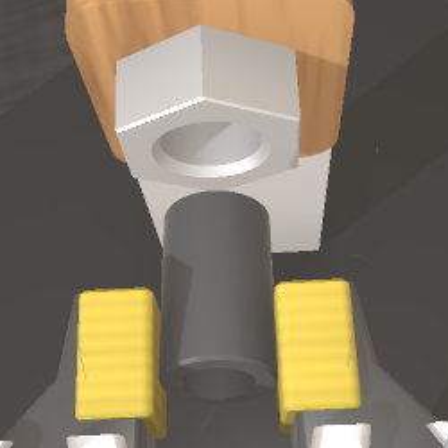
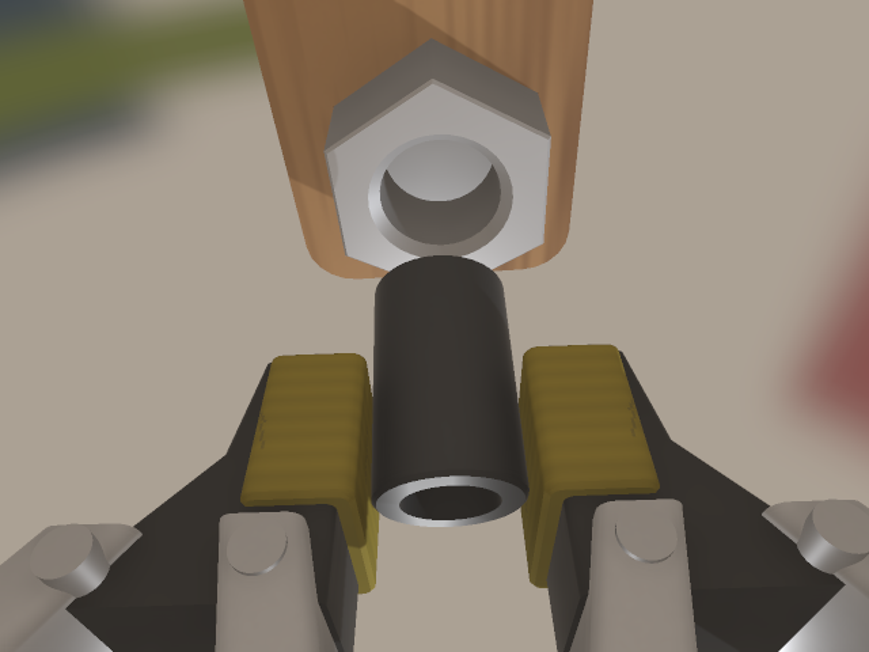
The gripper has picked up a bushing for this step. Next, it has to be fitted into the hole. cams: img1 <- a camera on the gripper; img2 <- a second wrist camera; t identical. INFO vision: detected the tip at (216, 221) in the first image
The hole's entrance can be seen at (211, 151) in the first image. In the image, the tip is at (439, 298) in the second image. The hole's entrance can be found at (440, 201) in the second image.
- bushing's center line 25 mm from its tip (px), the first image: (218, 371)
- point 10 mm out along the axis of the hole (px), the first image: (213, 205)
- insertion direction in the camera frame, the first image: [-0.04, -0.92, 0.40]
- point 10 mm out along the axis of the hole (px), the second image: (442, 245)
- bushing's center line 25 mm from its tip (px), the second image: (449, 486)
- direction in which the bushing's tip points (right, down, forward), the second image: [-0.04, -0.83, 0.56]
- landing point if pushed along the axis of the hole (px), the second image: (437, 230)
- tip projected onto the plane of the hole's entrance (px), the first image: (213, 137)
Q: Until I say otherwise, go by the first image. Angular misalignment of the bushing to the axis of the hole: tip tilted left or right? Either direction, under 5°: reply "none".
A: none
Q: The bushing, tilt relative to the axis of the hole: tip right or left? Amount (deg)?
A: right, 1.4°
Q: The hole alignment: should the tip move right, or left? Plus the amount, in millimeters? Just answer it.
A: left, 0.5 mm
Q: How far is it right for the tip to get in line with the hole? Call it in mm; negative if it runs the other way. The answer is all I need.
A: -0.5
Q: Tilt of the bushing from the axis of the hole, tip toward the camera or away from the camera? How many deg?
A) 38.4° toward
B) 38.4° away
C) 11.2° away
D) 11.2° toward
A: C
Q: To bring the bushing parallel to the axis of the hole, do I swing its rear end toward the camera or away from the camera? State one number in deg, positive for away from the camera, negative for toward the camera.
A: 11.2
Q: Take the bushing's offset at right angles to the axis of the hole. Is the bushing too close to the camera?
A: Yes.
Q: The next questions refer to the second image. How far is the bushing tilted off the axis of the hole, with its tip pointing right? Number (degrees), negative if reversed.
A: -1.1
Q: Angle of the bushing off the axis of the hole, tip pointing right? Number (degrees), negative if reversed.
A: -1.1
